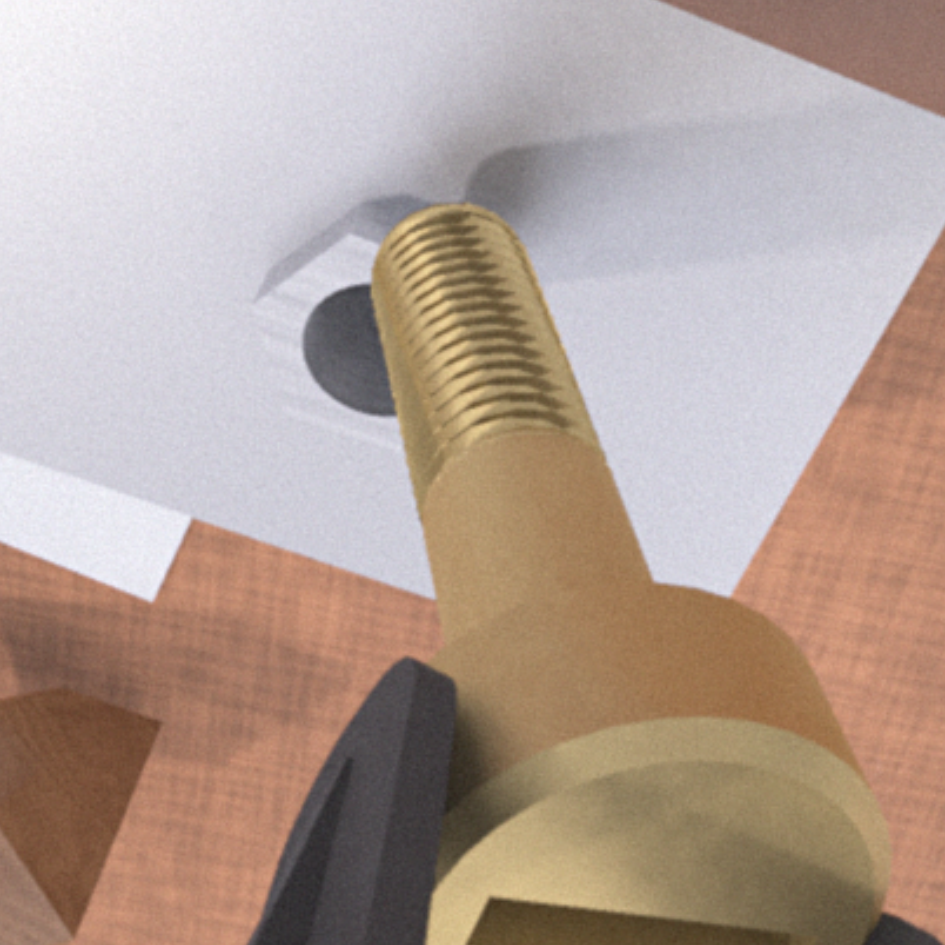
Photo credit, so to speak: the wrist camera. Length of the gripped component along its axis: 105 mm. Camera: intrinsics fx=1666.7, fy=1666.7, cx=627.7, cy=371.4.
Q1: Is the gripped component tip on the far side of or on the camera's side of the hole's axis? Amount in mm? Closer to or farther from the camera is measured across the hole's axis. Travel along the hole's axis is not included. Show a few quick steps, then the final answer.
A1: Tip at x=449, y=272, hole at x=380, y=351
Gap along the axis ≈ 2.6 mm
Pushed straight in, it lands at x=452, y=262
Its miss has a component of 107.5 px towards the camera
Scale that way ≈ 6.68 px/mm
Offset = 107.5 / 6.68 = 16.1 mm
Answer: Camera's side, 16.1 mm

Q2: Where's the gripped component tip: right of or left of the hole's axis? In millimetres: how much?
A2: Right, 5.3 mm

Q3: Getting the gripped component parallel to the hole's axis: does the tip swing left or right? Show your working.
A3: Tip at x=449, y=272
50 mm back along its center line: x=517, y=500
If it were straight, that would be at x=378, y=519
The difference has a component of 126.6 px right
At about 10.18 px/mm, that's 126.6 / 10.18 = 12.4 mm
Its tail end leans asin(12.4 / 50) = 14° that way, so its tip points left
Answer: Right

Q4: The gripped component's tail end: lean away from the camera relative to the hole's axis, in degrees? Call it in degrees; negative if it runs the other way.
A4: -7
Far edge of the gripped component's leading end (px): x=431, y=335
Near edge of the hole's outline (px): x=399, y=287
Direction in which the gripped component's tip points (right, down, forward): [-0.22, -0.50, 0.84]
